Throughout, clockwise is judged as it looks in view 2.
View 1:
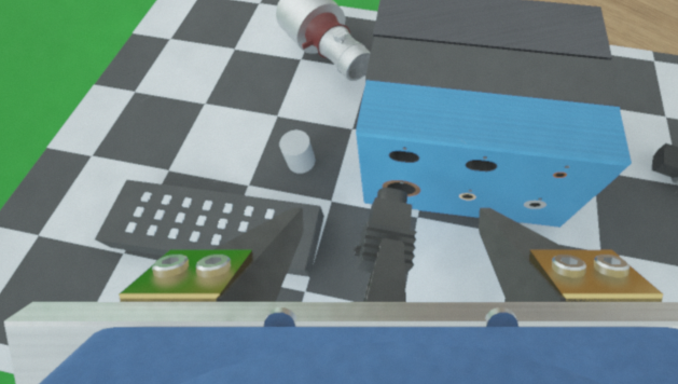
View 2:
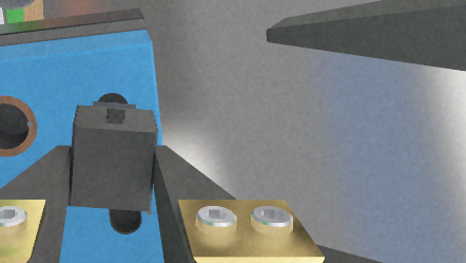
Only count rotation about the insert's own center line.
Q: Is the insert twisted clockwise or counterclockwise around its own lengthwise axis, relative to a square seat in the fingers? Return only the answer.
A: clockwise
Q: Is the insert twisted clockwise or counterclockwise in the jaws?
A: clockwise
